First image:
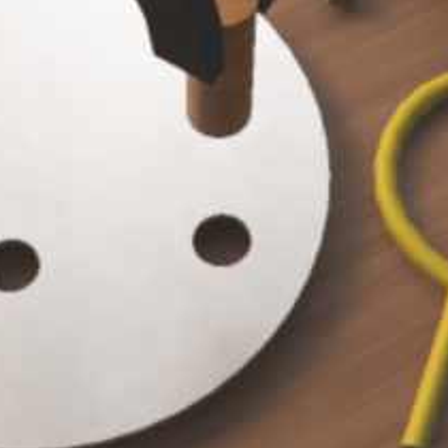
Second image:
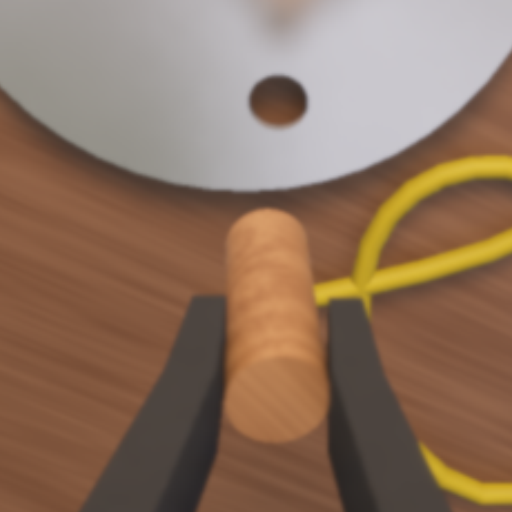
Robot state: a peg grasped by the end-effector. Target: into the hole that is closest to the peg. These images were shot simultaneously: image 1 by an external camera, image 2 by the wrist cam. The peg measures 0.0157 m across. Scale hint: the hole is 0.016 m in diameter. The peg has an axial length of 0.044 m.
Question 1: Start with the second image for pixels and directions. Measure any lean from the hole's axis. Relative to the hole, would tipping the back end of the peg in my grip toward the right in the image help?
No
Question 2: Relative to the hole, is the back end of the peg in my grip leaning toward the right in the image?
Yes
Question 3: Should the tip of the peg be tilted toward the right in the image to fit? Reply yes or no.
yes
